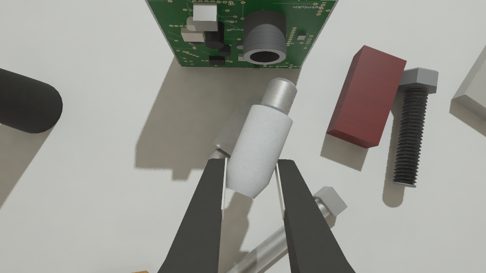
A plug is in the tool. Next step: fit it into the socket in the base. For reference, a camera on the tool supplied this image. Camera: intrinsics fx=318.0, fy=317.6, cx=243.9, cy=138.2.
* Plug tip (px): [285, 82]
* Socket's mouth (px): [264, 57]
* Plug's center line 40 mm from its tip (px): [246, 177]
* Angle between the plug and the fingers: 54°
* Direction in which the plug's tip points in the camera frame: [0.38, -0.91, 0.16]
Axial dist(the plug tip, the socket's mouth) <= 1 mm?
No
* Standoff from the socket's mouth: 10.5 mm
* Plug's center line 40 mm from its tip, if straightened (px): [285, 185]
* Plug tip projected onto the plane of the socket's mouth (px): [284, 57]
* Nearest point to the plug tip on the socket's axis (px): [264, 82]
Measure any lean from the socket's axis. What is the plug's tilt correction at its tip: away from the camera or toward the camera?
The tip needs 5° toward the camera.
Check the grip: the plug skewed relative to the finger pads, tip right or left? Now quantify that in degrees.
Right, 22°
